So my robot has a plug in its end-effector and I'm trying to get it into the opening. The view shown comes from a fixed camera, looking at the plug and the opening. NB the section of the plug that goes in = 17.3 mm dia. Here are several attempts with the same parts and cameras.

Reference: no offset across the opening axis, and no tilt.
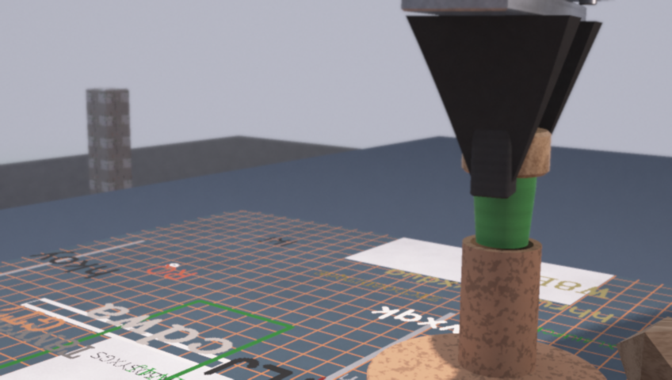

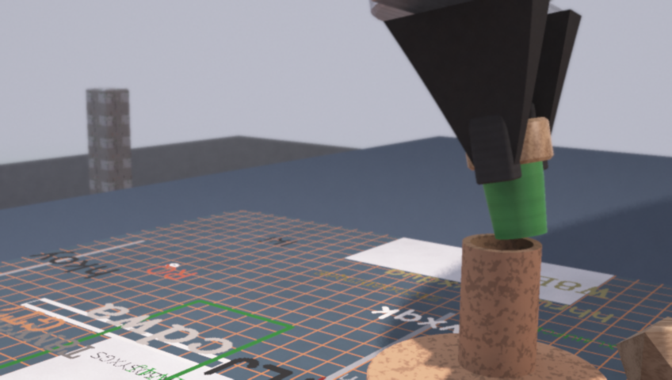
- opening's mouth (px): [501, 242]
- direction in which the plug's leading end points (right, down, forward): [0.15, 0.99, 0.01]

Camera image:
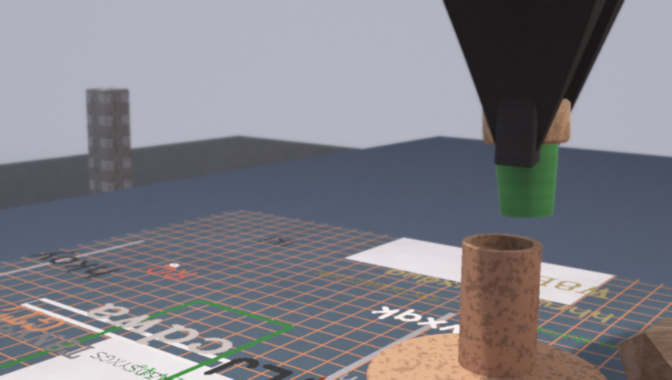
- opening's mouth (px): [501, 242]
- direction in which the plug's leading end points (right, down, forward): [0.03, 0.99, 0.10]

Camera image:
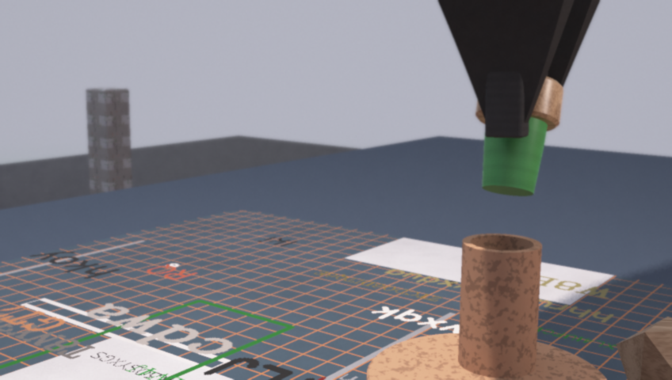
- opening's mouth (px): [501, 242]
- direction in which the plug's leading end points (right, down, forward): [-0.16, 0.97, -0.16]
